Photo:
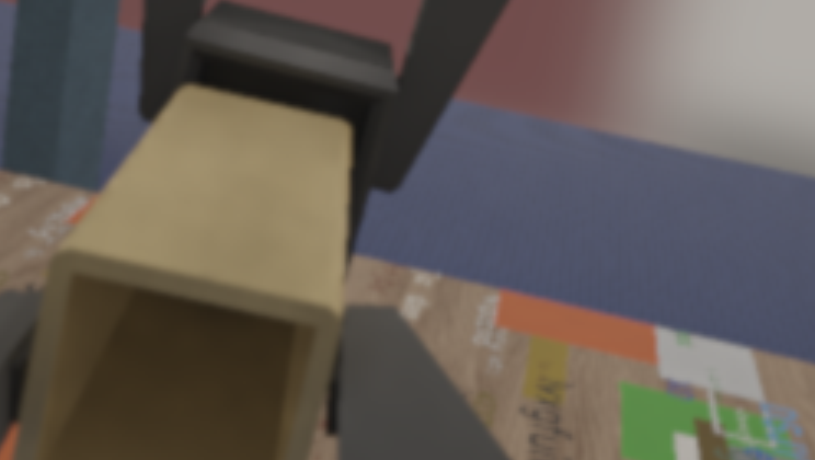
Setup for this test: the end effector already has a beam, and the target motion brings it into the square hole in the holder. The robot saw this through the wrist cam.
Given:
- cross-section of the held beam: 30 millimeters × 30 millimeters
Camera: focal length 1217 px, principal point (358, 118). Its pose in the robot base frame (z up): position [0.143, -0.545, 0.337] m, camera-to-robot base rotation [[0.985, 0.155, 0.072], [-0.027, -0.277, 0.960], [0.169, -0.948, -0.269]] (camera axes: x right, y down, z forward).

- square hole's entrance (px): (265, 167)
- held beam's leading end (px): (247, 186)
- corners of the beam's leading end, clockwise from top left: (179, 82), (353, 123), (313, 287), (144, 248)
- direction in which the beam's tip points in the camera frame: [0.00, -0.22, 0.98]
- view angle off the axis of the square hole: 16°
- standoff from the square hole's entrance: 0.009 m
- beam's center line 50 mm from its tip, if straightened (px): (212, 291)
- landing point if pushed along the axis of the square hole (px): (252, 173)
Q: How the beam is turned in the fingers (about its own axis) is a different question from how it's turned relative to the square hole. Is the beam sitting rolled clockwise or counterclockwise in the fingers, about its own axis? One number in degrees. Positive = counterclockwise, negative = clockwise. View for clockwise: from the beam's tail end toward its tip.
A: -11
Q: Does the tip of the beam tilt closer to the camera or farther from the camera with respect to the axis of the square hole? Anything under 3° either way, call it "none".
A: none
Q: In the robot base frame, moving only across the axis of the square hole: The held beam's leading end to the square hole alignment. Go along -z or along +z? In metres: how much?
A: +z, 0.001 m
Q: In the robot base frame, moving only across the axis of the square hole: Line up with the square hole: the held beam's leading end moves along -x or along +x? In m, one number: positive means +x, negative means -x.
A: 0.002
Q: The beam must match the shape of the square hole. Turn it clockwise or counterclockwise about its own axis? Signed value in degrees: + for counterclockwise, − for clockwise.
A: -1
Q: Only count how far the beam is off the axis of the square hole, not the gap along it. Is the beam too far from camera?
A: Yes
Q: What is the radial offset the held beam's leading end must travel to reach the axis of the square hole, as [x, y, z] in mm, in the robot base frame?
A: [2.1, 0.0, 1.4]
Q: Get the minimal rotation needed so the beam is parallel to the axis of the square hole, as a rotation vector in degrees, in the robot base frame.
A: [0, 0, 0]
